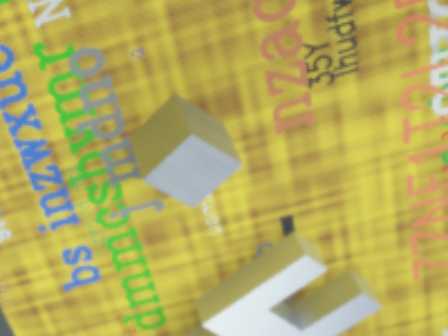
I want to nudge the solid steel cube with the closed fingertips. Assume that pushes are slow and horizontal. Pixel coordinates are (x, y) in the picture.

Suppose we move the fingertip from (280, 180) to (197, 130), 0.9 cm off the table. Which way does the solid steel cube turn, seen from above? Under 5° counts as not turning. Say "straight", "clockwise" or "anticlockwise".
anticlockwise
